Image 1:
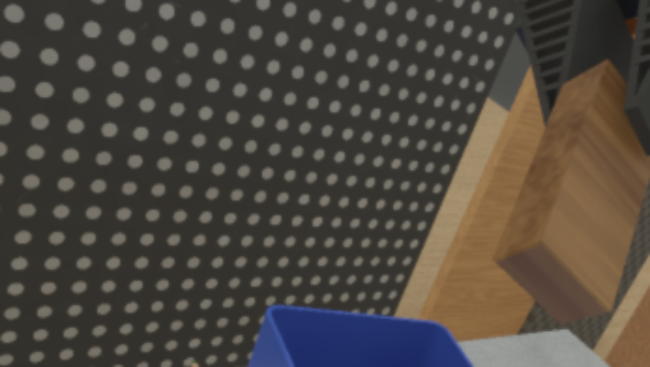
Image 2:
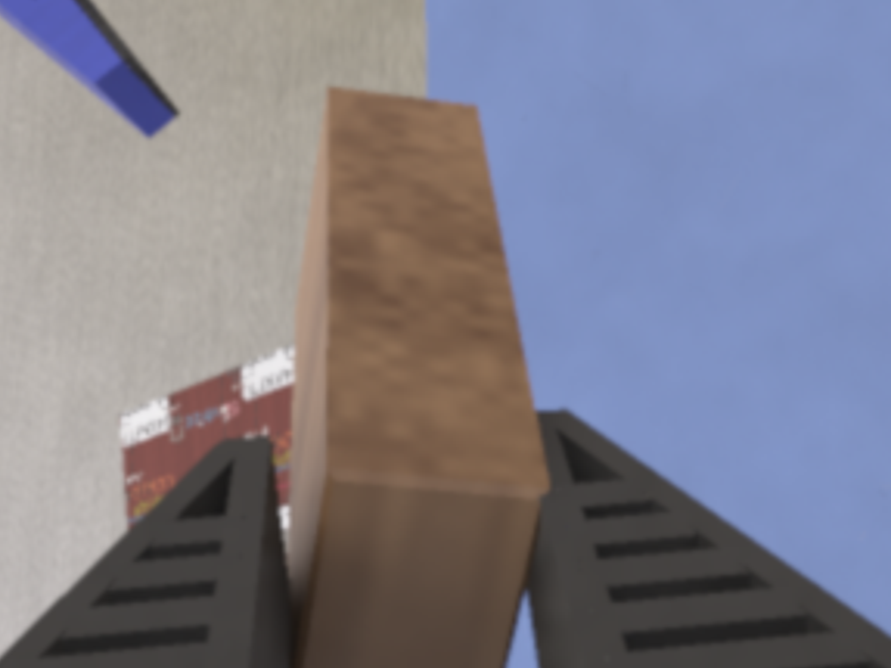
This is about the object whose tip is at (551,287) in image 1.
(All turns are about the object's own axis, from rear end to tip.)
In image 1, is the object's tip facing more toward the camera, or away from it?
Toward
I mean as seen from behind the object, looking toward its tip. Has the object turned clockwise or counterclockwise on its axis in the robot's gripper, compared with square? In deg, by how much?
Clockwise, 12 degrees
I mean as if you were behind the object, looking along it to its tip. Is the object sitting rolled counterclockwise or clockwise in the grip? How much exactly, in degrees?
Clockwise, 12 degrees
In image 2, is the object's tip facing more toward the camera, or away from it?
Away
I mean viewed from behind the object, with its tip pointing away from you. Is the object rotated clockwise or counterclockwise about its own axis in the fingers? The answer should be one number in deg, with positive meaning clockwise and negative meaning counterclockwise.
12
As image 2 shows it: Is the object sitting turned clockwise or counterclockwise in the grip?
Clockwise
